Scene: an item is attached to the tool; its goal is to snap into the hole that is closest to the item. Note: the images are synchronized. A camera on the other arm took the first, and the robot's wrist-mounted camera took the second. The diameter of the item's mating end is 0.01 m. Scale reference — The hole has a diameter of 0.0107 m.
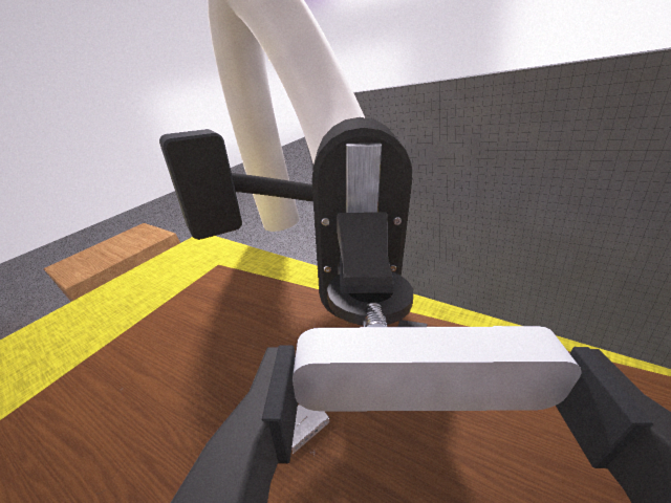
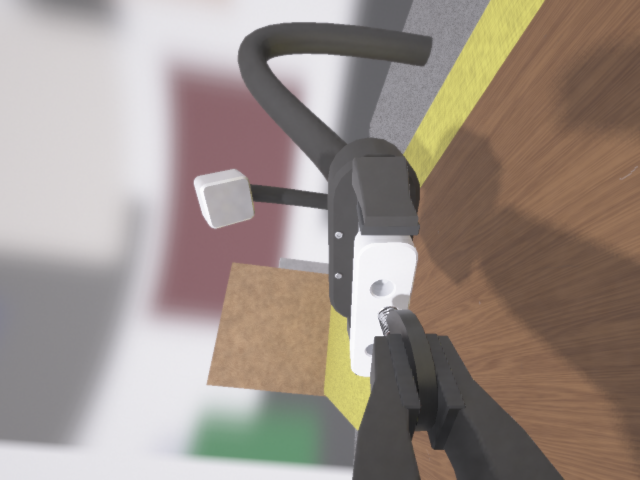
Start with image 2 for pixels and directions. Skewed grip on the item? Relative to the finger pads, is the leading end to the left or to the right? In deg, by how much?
left, 4°

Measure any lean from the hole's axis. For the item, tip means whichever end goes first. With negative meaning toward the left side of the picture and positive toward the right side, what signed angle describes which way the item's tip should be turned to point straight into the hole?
+5°

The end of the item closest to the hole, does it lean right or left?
It leans left.

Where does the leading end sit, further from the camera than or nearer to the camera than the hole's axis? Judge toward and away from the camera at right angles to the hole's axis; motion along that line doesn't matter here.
further

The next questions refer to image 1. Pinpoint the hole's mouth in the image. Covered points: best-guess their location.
(364, 349)

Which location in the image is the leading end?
(376, 332)

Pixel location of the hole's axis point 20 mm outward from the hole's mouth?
(361, 313)

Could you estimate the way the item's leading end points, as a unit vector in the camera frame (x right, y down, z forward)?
[0.00, 0.47, -0.88]

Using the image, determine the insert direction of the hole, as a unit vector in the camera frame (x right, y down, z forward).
[0.00, 0.55, -0.84]

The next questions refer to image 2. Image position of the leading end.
(387, 313)

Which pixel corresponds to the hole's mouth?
(382, 289)

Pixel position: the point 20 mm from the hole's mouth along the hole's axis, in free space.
(389, 321)

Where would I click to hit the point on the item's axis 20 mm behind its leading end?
(400, 349)

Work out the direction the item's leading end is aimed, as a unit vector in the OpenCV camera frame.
[-0.06, -0.53, 0.85]

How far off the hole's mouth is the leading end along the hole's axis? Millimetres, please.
10.1 mm

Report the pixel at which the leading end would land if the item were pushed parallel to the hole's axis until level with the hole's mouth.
(384, 298)

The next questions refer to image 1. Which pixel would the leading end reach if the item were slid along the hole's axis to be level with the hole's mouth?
(378, 351)
